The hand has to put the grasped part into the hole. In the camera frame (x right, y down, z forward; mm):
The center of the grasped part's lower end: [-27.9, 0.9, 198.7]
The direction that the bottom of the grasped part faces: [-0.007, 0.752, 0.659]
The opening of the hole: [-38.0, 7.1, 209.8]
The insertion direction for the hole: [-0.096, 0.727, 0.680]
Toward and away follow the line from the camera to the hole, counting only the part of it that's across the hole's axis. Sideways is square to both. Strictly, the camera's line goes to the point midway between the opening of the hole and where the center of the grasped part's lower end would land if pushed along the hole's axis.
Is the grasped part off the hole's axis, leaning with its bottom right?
Yes
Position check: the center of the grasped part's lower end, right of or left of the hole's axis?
Right
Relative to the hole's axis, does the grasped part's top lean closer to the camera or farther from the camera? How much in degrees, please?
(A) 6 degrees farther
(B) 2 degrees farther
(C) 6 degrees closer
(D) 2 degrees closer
B
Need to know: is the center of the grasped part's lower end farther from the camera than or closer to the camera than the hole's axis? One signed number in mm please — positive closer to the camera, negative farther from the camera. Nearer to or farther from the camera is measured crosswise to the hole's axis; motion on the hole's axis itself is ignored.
4.9
